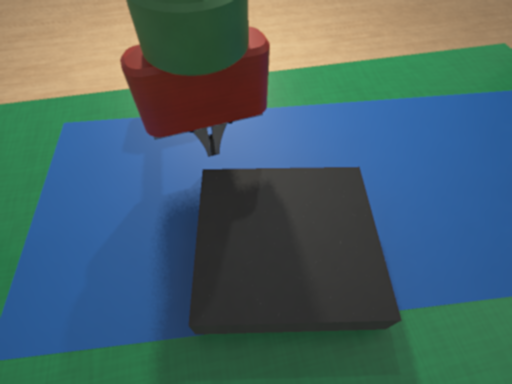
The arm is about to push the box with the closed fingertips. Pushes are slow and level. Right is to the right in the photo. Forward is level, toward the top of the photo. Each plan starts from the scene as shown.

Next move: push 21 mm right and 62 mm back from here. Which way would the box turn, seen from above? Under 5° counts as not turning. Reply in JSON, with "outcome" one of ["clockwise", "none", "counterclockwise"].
{"outcome": "counterclockwise"}

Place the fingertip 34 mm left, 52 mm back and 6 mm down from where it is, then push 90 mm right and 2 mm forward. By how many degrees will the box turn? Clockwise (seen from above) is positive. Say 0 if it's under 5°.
26

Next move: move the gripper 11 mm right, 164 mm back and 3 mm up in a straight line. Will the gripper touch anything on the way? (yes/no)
yes

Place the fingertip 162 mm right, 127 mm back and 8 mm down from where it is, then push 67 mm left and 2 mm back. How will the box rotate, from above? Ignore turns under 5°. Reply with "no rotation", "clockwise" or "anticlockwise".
clockwise

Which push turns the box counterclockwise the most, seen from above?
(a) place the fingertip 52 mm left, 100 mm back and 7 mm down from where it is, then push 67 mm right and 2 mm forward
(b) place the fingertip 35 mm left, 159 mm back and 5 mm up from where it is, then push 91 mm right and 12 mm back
(b)

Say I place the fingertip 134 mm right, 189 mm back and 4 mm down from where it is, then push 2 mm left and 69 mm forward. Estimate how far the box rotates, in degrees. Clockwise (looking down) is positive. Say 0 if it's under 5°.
-21

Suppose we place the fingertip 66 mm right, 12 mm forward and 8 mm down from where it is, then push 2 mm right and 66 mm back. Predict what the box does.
It slides along with almost no turn.

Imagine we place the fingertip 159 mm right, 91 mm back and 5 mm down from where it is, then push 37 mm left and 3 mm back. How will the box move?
It slides along with almost no turn.

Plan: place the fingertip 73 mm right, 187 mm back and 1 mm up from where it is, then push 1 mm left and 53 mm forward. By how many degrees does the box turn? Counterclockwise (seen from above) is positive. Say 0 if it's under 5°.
0
